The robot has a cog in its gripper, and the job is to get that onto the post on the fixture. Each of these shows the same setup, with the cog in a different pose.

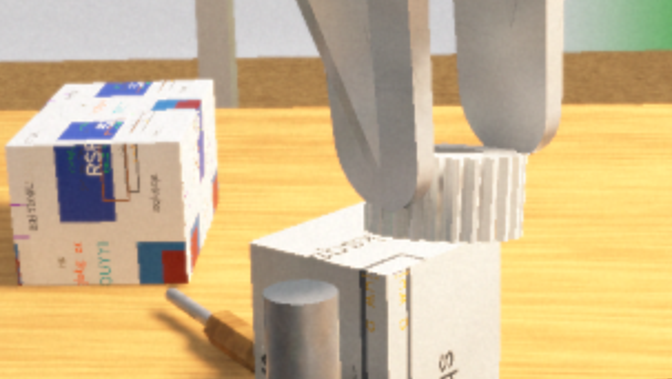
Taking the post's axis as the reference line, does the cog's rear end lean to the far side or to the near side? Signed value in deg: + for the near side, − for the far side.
-8
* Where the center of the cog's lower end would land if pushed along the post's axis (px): (442, 253)
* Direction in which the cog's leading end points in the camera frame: [-0.02, 0.98, 0.18]

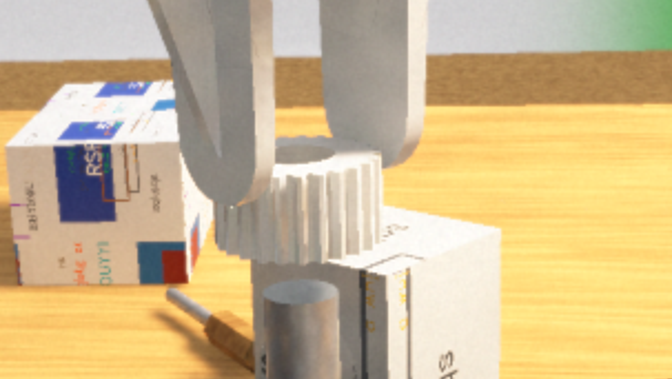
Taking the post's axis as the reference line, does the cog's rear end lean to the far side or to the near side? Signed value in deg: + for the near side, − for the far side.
0
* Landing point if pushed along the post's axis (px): (300, 291)
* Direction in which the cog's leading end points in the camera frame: [0.06, 0.95, 0.31]
